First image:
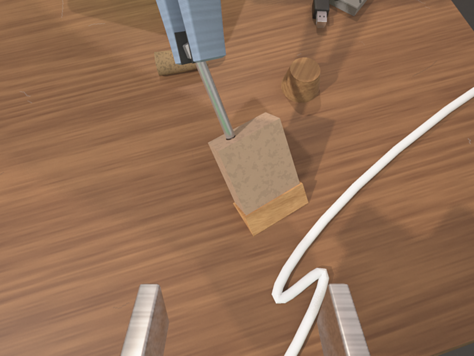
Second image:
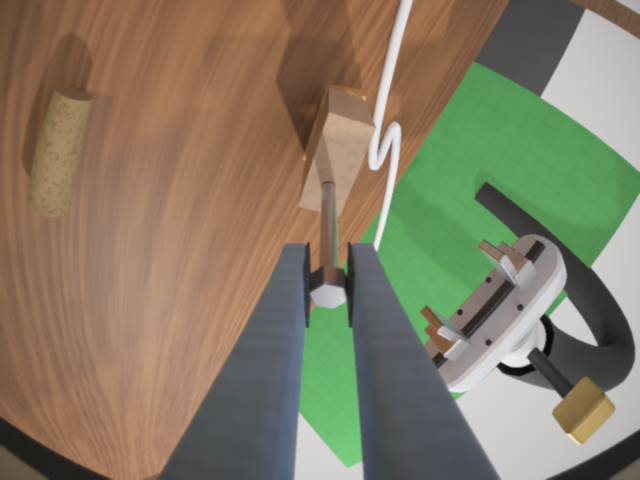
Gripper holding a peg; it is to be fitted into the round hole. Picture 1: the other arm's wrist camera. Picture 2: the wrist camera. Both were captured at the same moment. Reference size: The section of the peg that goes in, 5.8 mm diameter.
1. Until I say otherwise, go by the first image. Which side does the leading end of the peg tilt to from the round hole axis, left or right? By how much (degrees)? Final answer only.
0°

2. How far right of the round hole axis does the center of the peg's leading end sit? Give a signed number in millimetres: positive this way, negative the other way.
0.1

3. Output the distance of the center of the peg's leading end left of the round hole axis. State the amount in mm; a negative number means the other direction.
-0.1

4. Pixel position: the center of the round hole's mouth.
x=230, y=137

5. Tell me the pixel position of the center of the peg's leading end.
x=230, y=137

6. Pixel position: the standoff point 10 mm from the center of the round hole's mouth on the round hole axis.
x=224, y=122

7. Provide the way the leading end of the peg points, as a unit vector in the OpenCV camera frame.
[0.34, 0.80, 0.50]

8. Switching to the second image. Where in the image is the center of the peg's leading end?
x=328, y=187

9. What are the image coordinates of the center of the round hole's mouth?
x=328, y=187

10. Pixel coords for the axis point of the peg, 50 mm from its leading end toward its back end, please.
x=328, y=277

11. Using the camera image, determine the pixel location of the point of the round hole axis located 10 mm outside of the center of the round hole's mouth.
x=328, y=200

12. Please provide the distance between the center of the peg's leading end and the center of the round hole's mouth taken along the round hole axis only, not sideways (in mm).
0.2 mm

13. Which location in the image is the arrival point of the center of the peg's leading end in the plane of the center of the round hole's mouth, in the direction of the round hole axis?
x=328, y=187

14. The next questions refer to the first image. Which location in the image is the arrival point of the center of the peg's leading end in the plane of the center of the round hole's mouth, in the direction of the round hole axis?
x=230, y=137
